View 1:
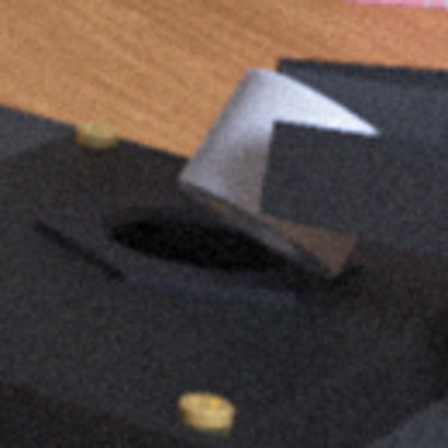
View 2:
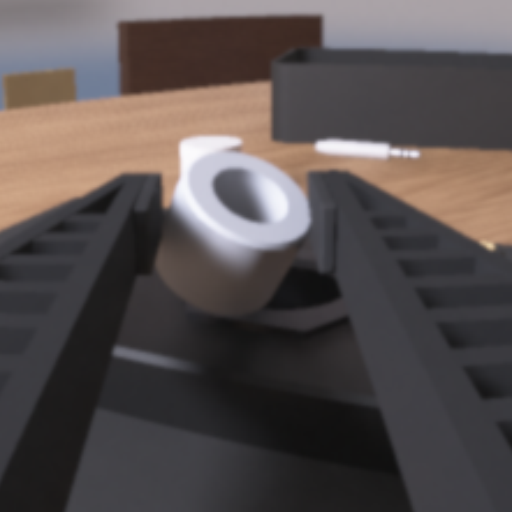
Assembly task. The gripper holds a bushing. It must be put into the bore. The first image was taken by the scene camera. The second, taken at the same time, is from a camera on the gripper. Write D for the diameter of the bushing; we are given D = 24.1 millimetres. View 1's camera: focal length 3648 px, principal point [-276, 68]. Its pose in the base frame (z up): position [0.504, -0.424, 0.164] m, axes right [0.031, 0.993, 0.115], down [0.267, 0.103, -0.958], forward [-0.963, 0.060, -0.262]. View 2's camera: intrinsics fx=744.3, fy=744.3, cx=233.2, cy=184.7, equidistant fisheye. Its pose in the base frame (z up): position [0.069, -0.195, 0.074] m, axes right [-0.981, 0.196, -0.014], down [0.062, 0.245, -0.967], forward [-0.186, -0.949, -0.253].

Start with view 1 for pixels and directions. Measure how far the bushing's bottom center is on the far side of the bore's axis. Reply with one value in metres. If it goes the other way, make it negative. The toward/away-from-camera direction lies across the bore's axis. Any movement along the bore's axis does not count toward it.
-0.0128

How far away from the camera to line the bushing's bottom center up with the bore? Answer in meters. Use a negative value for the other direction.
0.0128

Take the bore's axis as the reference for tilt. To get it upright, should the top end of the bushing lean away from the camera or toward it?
toward

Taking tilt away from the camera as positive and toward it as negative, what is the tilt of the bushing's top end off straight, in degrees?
+23°

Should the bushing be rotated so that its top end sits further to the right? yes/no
no

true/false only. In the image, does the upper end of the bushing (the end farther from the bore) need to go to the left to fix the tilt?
true
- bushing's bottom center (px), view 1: [255, 228]
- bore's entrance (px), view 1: [200, 238]
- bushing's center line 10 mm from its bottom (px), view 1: [295, 164]
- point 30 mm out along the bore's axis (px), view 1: [233, 27]
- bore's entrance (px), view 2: [282, 281]
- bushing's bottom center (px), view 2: [215, 264]
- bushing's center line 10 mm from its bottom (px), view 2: [234, 227]
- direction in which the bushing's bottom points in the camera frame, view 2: [-0.35, 0.73, 0.59]
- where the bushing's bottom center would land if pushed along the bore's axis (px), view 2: [216, 296]
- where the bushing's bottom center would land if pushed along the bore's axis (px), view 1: [248, 274]

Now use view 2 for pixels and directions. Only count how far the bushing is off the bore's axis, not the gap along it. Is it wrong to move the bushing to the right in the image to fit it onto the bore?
No
